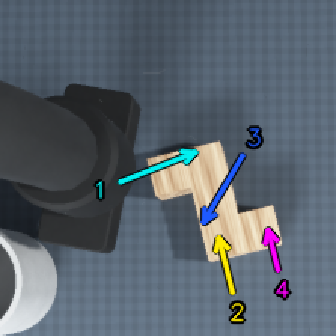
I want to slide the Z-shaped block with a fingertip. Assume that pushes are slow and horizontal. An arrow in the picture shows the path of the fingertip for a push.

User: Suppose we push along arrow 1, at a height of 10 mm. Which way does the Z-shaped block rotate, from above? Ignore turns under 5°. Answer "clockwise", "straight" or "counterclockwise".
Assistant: clockwise
